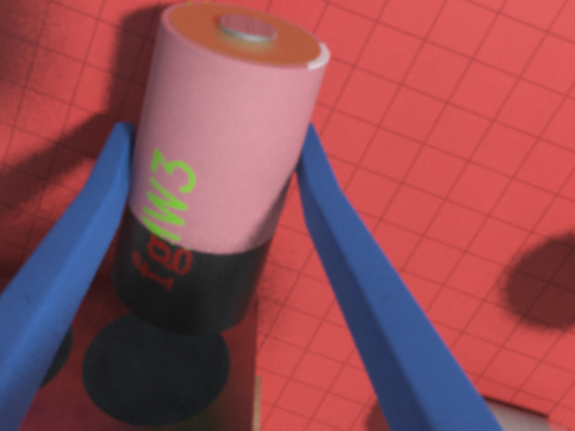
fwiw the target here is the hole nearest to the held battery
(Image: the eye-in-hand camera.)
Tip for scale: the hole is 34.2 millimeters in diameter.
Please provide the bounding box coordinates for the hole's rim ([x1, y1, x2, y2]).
[81, 307, 230, 426]
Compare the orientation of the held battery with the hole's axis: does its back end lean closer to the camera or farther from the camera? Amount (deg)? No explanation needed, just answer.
Closer, 1°
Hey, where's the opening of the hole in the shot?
(156, 360)
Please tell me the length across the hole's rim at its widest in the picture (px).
150 px
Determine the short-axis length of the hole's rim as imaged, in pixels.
118 px
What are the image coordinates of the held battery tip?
(184, 279)
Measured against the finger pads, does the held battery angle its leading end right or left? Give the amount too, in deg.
Left, 13°
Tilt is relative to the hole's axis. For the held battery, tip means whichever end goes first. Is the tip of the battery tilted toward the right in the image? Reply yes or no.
no
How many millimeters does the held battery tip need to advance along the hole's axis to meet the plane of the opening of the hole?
19.9 mm
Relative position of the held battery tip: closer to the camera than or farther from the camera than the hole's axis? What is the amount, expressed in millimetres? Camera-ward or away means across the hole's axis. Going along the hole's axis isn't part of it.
Farther, 3.6 mm
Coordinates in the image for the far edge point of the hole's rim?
(158, 307)
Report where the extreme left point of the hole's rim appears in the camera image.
(82, 363)
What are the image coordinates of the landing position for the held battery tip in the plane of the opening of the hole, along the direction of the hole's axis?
(183, 347)
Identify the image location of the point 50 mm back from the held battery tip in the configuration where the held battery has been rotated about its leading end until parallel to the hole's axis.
(186, 76)
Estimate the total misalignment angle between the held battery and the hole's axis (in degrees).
11°
